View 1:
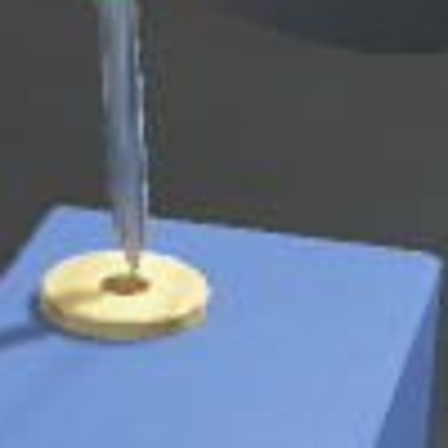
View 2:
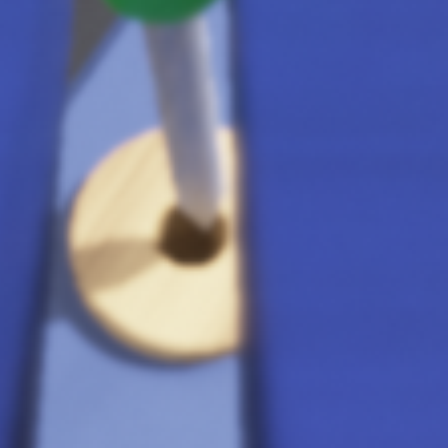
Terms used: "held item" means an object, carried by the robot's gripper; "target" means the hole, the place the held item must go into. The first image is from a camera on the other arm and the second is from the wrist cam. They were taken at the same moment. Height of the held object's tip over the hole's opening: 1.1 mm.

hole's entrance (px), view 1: (124, 283)
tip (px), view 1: (134, 273)
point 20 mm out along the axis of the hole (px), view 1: (129, 114)
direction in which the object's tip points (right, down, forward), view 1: [0.06, 0.88, 0.46]
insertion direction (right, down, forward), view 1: [-0.03, 0.88, 0.47]
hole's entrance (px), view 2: (191, 232)
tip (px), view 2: (206, 226)
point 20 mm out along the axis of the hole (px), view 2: (192, 107)
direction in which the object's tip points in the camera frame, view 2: [0.08, 0.59, 0.81]
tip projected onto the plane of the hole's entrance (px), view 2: (205, 232)
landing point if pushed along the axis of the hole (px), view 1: (133, 282)
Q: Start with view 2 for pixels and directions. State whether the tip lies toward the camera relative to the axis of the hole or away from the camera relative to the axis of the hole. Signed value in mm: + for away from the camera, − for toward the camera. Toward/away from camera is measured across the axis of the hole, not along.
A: 0.0
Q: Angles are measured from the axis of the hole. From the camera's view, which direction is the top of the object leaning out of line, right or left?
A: Left
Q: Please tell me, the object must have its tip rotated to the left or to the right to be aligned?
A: To the left.
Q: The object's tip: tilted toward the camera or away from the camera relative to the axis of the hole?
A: toward
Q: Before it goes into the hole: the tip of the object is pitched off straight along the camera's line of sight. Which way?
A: Toward the lens
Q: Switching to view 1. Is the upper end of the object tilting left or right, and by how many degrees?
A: Left, 5.1 degrees
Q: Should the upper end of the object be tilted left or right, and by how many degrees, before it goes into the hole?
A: Right, 5.1 degrees
